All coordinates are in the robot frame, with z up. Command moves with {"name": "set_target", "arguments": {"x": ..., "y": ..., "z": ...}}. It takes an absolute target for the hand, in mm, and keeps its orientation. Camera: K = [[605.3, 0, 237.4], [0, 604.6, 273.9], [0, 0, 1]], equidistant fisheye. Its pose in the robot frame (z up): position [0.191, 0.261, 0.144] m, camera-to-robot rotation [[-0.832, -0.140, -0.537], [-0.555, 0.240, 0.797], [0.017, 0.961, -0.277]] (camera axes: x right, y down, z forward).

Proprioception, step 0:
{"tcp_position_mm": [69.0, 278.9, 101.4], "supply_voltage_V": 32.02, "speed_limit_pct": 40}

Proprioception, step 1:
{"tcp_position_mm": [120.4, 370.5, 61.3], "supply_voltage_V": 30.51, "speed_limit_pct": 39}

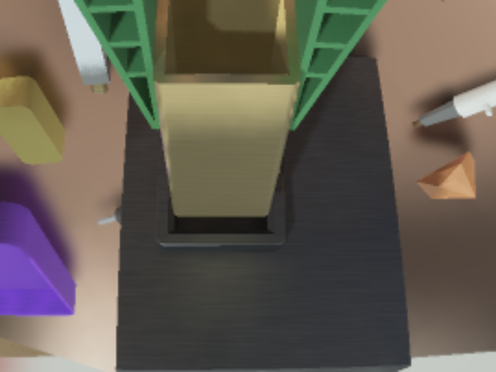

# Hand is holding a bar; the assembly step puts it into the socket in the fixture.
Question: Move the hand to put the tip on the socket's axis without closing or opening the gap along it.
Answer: {"name": "set_target", "arguments": {"x": 120.4, "y": 370.5, "z": 61.3}}
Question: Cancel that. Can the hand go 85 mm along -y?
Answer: {"name": "set_target", "arguments": {"x": 120.4, "y": 285.5, "z": 61.3}}
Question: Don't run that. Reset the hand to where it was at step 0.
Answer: {"name": "set_target", "arguments": {"x": 69.0, "y": 278.9, "z": 101.4}}
